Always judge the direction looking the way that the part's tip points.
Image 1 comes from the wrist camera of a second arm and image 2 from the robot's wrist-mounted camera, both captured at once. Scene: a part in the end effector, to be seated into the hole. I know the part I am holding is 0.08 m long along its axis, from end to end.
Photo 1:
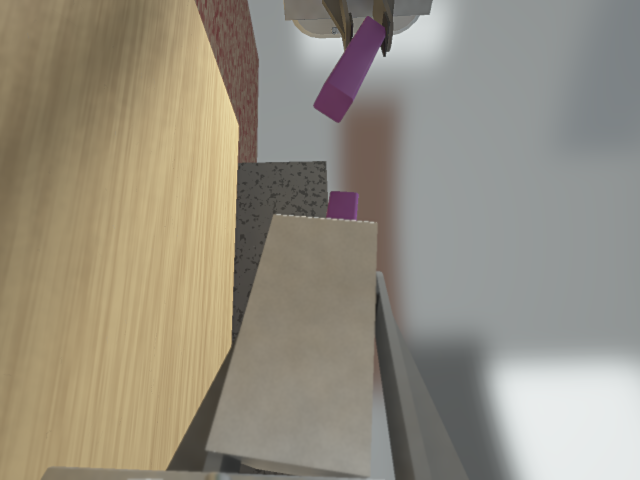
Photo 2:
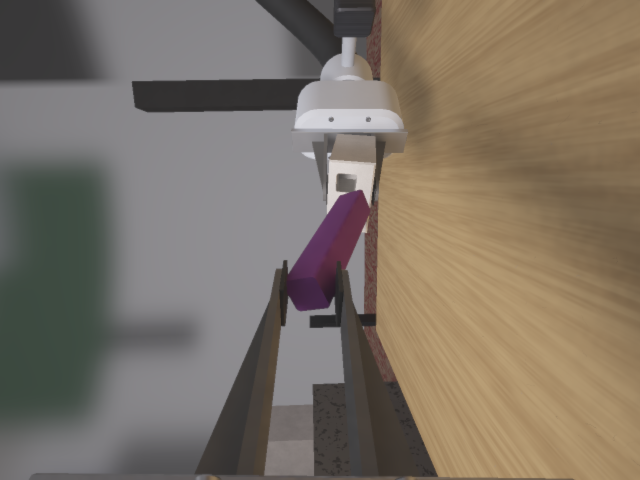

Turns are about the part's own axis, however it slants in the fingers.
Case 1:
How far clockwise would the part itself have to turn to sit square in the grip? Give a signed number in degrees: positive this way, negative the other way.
+27
